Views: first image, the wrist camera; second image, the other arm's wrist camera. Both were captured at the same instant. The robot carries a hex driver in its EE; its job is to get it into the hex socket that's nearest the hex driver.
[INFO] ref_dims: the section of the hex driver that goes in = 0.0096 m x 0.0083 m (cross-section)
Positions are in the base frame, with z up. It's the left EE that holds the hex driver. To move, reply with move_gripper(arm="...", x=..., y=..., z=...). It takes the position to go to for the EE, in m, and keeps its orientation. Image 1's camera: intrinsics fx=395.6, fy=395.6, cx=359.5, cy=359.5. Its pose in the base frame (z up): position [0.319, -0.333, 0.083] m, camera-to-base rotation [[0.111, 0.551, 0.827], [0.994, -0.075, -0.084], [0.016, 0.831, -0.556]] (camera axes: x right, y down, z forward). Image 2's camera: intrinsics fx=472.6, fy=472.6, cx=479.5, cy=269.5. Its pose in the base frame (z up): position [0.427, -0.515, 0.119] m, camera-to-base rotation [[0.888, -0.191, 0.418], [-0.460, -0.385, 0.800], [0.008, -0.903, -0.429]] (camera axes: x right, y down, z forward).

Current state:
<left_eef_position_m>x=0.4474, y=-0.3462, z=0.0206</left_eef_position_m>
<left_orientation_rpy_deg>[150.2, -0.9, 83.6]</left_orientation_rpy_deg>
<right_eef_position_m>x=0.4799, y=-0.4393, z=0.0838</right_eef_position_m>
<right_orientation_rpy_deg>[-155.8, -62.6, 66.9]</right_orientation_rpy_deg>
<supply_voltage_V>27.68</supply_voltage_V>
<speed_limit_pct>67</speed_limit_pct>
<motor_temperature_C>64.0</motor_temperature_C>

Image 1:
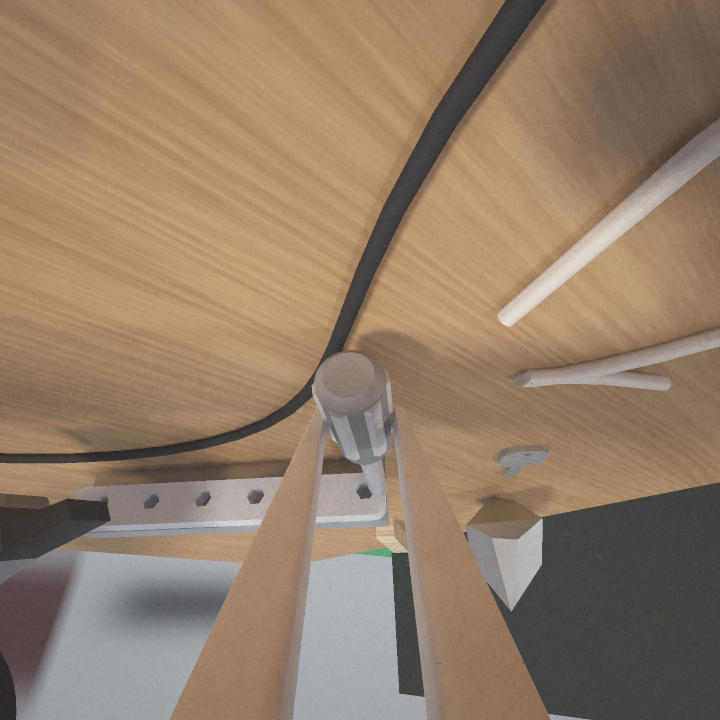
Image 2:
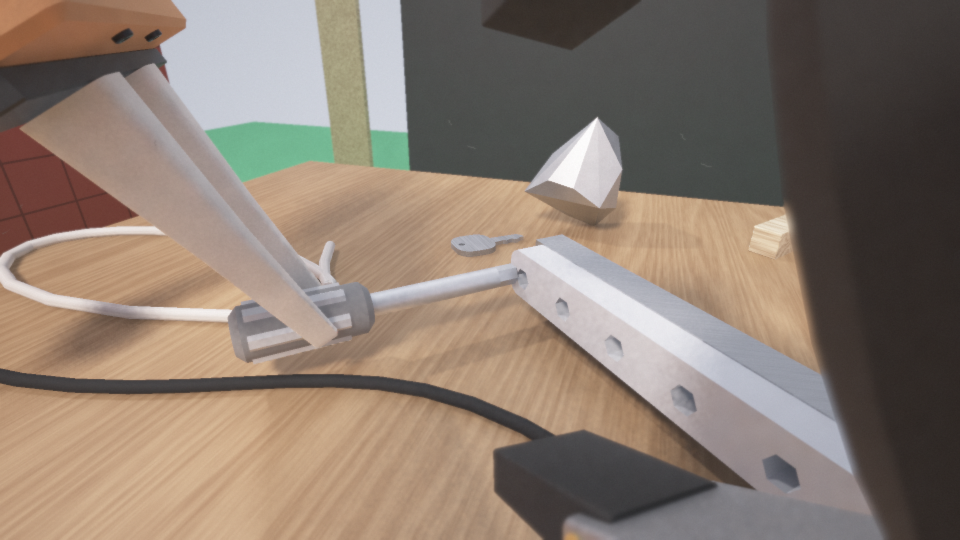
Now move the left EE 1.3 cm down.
move_gripper(arm="left", x=0.4474, y=-0.3462, z=0.0076)
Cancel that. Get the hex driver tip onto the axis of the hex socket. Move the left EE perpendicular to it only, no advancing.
move_gripper(arm="left", x=0.4474, y=-0.3533, z=0.0206)
